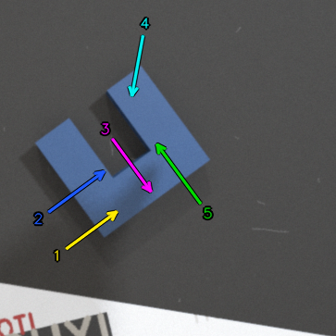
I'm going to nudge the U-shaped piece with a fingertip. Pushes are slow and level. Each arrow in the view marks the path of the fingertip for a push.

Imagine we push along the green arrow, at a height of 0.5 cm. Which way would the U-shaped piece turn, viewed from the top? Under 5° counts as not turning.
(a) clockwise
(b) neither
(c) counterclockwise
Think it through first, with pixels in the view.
The push goes from (200, 203) to (157, 144).
In the view, it goes mostly up.
The center of mass is at (124, 156).
The push's line passes right of the center of mass.
Pushing up, right of the center of mass, turns it counterclockwise.
Answer: c
